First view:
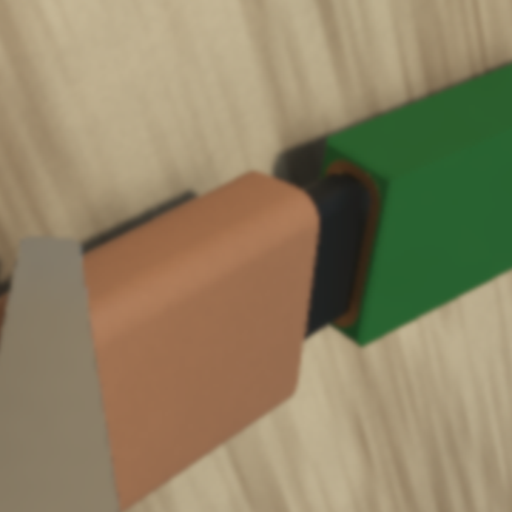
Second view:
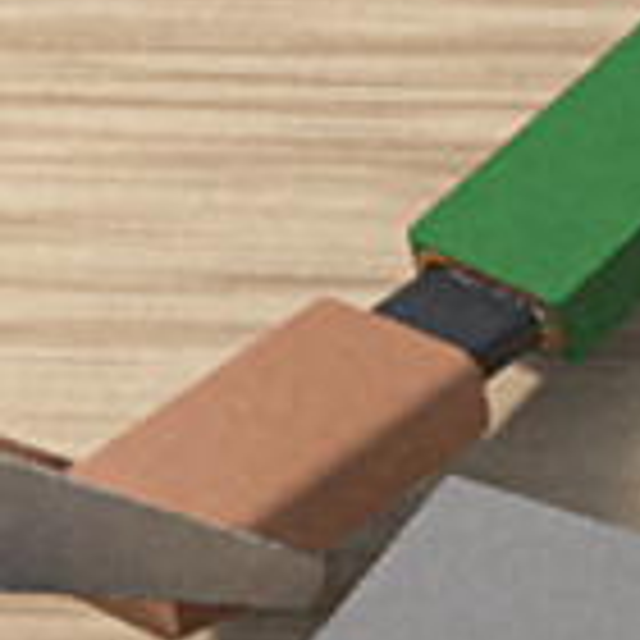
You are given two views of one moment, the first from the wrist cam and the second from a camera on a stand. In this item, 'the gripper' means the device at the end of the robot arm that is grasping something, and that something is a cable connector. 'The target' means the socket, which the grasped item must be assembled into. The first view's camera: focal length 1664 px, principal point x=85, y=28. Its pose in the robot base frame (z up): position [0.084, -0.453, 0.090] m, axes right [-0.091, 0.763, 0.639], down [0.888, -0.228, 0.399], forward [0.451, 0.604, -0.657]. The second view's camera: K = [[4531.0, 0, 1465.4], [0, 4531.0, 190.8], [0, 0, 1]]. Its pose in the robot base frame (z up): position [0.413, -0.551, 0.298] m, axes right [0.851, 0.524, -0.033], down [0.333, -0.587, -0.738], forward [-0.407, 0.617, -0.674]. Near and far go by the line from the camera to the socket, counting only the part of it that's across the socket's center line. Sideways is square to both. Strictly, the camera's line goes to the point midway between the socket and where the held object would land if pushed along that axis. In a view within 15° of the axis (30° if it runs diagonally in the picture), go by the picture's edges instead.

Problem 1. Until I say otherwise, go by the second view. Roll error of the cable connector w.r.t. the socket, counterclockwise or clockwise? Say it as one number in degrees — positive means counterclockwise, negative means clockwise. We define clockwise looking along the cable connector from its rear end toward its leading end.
4
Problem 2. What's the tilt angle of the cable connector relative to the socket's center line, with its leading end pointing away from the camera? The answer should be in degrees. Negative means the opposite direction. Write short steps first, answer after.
If it were straight, the cable connector would be seen about 61° from end-on
It's seen about 57° from end-on
Its rear end leans 61 - 57 = 4° toward the camera, so its leading end points away from the camera
Final answer: 4
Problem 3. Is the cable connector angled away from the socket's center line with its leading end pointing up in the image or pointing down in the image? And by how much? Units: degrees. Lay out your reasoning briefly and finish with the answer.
Leading end at x=485, y=304
30 mm back along its center line: x=247, y=474
If it were straight, that would be at x=261, y=508
The difference has a component of 35.4 px up in the image
At about 11.45 px/mm, that's 35.4 / 11.45 = 3.1 mm
Its rear end leans asin(3.1 / 30) = 6° that way, so its leading end points down in the image
Final answer: down, 6°
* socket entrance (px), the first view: x=342, y=244
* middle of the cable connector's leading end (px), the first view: x=337, y=245
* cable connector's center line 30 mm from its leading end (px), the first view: x=124, y=372
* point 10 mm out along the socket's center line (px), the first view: x=267, y=279
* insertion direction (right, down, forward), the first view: [0.76, -0.23, 0.60]
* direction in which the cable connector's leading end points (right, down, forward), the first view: [0.68, -0.25, 0.69]
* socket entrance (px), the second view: x=488, y=299
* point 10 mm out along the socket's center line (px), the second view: x=416, y=365
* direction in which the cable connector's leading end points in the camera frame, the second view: [0.55, -0.48, 0.68]
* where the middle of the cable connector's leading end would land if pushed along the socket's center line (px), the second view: x=489, y=301
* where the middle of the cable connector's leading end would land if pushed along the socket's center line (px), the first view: x=340, y=243
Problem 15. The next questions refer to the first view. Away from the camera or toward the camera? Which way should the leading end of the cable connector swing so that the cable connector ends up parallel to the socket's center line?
toward
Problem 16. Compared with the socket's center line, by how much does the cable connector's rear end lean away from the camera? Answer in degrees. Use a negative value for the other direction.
-6
